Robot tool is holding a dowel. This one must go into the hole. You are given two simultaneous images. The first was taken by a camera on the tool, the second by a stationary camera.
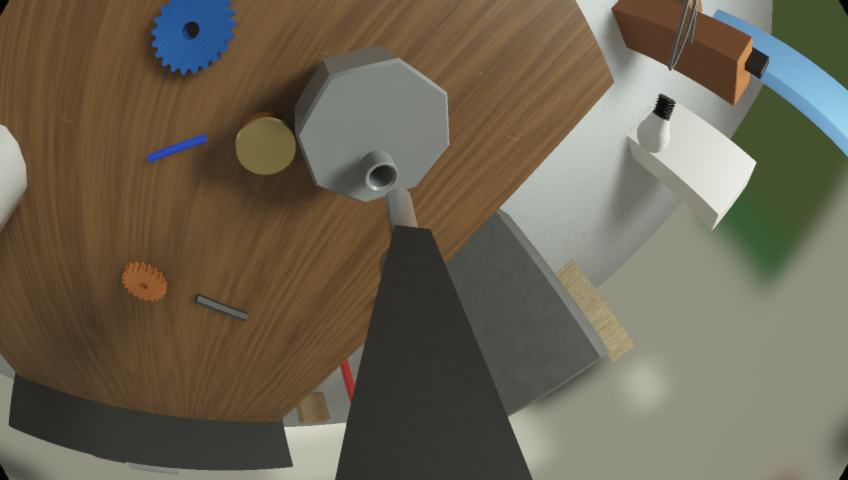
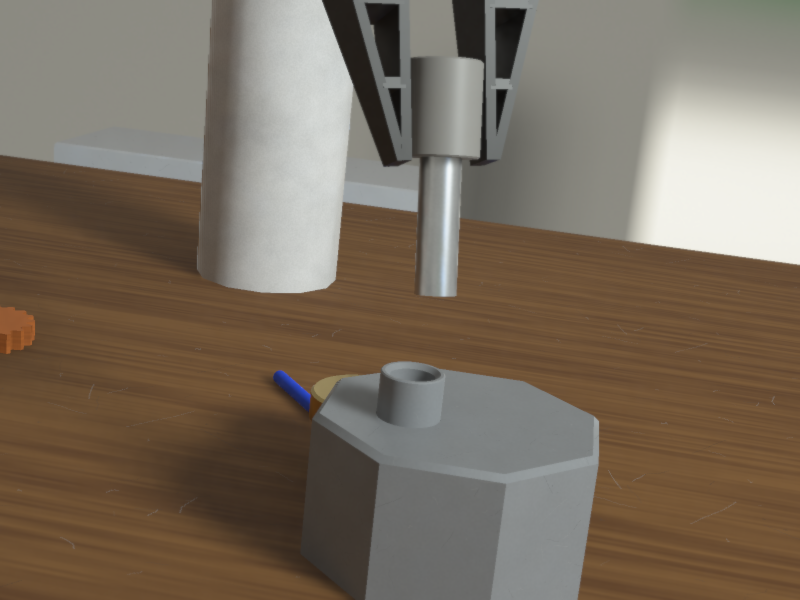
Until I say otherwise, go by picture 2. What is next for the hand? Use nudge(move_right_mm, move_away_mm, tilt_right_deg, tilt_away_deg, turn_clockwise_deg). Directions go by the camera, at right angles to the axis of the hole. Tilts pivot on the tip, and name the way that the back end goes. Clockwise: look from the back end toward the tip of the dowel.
nudge(-3.9, -0.4, 4, -11, 0)
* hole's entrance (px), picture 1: [381, 178]
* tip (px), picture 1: [397, 198]
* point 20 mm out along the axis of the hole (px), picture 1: [392, 200]
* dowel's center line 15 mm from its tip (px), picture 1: [401, 219]
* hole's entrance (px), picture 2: [413, 371]
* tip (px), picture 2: [435, 294]
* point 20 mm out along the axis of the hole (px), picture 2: [420, 306]
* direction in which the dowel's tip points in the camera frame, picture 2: [-0.04, 1.00, 0.07]
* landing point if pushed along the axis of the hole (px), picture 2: [426, 372]
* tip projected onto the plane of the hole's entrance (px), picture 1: [384, 172]
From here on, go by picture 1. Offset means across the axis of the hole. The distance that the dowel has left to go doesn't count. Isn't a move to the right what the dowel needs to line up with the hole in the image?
No
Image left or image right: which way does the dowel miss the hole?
Image right
